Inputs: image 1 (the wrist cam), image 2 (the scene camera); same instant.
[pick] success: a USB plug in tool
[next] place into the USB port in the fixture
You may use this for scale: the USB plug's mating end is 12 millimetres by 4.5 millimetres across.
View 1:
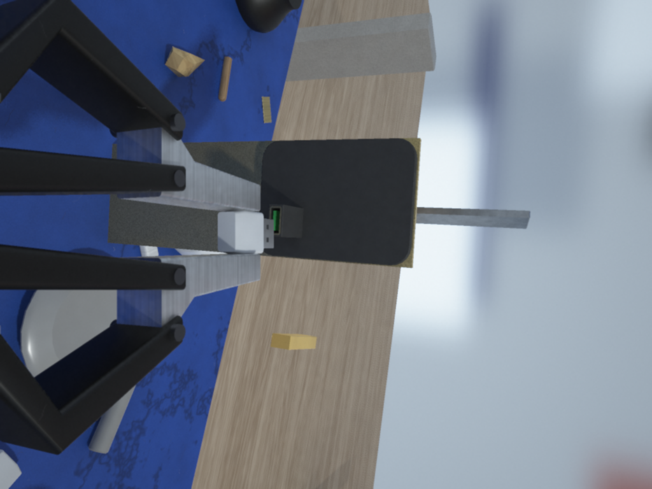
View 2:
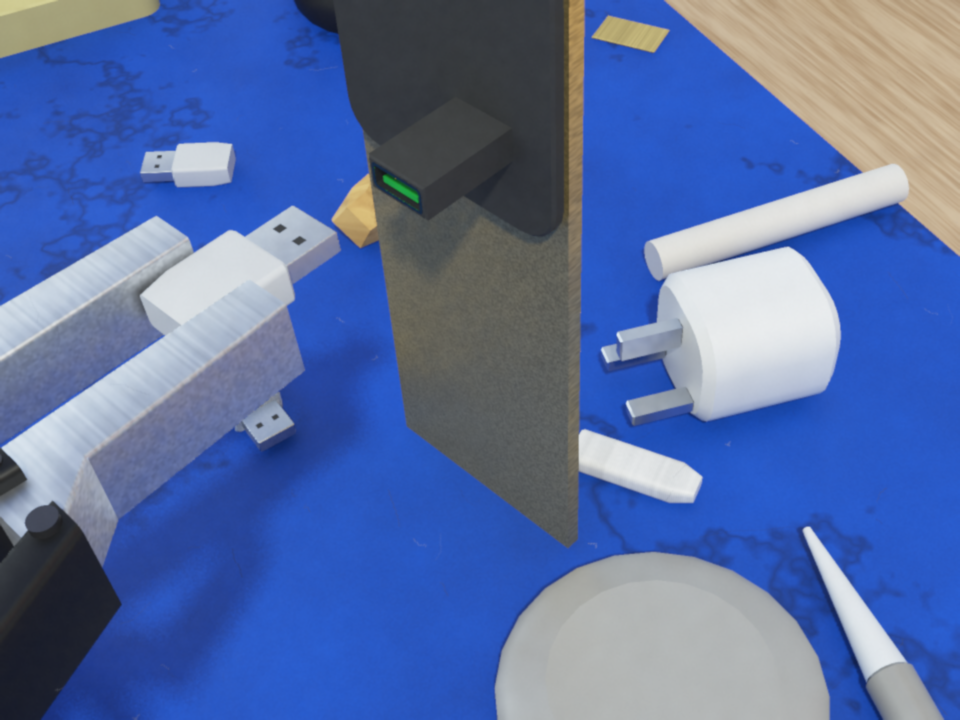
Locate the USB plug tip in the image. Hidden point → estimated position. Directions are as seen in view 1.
[269, 233]
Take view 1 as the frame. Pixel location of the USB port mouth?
[275, 220]
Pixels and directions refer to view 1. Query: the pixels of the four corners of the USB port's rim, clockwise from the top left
[271, 207], [280, 208], [278, 233], [270, 233]
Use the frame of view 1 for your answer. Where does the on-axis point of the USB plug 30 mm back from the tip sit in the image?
[229, 231]
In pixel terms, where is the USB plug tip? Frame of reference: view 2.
[317, 227]
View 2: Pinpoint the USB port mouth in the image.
[396, 188]
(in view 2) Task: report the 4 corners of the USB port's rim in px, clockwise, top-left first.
[373, 164], [418, 192], [420, 211], [376, 183]
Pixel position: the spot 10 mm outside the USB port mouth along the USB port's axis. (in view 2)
[358, 214]
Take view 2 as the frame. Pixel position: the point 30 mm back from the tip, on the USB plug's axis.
[178, 321]
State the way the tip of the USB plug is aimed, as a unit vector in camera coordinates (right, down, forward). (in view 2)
[0.70, -0.56, 0.45]
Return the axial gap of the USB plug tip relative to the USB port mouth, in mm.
24 mm
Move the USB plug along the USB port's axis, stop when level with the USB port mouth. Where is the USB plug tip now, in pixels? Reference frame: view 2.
[415, 161]
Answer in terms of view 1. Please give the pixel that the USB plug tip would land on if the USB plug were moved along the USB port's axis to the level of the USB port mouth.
[292, 234]
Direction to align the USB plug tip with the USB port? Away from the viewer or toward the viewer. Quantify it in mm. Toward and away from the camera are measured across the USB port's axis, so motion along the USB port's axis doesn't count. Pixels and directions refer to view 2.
away, 12 mm
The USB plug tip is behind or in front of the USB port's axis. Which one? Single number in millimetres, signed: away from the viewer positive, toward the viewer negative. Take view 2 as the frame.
-12
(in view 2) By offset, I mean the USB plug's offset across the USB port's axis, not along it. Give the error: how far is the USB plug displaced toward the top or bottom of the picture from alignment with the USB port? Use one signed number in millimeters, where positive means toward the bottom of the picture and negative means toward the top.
-2 mm
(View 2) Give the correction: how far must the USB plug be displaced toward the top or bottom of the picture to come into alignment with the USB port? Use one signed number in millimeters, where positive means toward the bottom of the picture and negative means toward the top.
+2 mm
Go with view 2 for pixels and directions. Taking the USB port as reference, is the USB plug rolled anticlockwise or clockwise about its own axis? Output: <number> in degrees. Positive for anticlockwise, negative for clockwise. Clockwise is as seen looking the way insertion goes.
3.7
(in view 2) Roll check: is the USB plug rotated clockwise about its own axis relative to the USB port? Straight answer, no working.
no
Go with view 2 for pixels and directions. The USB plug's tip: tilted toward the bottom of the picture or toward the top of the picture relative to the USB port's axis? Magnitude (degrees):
up, 0.1 deg
